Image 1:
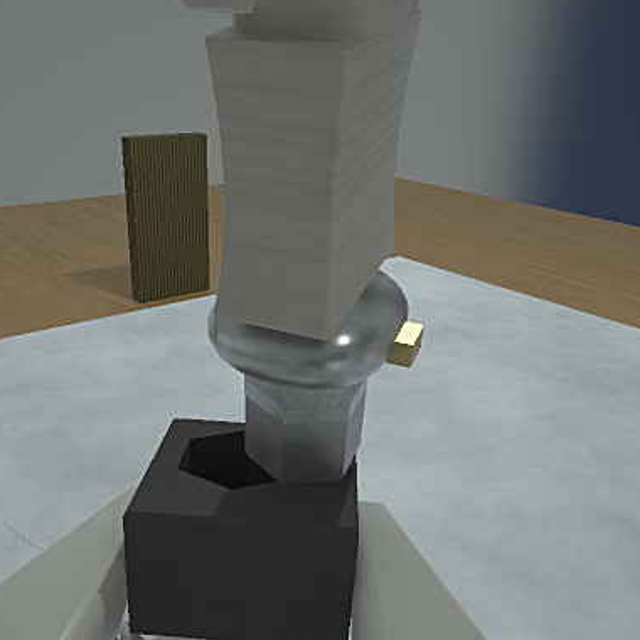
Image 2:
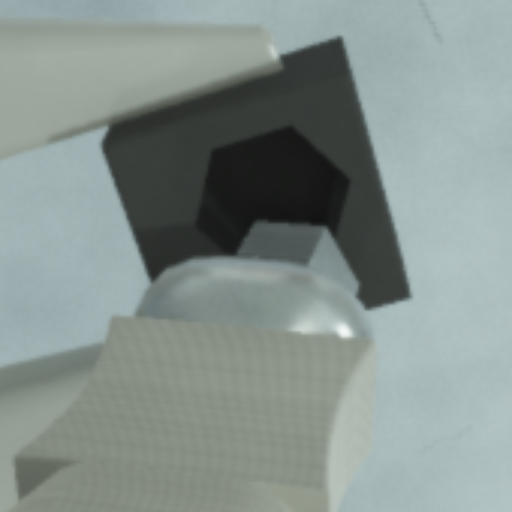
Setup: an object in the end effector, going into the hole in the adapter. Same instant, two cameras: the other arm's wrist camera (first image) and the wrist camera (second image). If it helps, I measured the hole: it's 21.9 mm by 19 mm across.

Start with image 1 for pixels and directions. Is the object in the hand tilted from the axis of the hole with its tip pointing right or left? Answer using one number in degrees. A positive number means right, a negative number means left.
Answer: 1
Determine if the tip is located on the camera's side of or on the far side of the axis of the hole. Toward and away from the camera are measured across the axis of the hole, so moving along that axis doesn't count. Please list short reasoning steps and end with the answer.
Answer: Image 1: tip at (303, 451), hole at (240, 457)
Image 2: tip at (291, 276), hole at (272, 203)
Let g be the gap along the axis, d the offset away from image 1's camera, and s the offset to the right in image 1
s ≈ 10.2 mm
In image 1 it looks 1.1 mm out along the axis: 0.89 g + 0.45 d - 0.02 s = 1.1
In image 2 it looks 2.9 mm across the axis (right is positive): 0.93 d + 0.38 s = 2.9
Solving: g = 2.0 mm, d = -1.0 mm
Final answer: camera's side
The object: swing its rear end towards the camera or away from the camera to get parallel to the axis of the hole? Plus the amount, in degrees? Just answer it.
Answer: away, 12°
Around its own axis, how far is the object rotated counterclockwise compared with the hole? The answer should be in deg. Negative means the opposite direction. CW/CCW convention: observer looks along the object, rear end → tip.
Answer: -17
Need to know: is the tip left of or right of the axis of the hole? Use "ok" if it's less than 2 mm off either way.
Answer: right
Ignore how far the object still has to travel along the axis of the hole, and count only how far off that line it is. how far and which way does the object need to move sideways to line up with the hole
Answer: 10.2 mm left
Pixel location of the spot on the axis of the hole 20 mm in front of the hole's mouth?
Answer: (242, 340)
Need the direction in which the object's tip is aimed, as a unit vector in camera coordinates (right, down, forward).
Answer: [-0.03, 0.79, 0.61]
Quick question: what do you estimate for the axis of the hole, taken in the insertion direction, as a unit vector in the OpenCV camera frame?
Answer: [-0.04, 0.90, 0.43]
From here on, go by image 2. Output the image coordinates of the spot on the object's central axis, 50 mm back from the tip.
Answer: (199, 473)
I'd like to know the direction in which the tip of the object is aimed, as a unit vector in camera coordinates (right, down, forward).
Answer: [0.26, -0.48, 0.83]
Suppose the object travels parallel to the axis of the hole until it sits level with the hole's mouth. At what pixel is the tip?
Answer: (291, 271)
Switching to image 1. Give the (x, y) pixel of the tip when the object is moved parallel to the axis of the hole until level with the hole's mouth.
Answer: (302, 462)
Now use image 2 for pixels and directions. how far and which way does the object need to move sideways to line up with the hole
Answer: 2.7 mm left
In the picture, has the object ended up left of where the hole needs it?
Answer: No
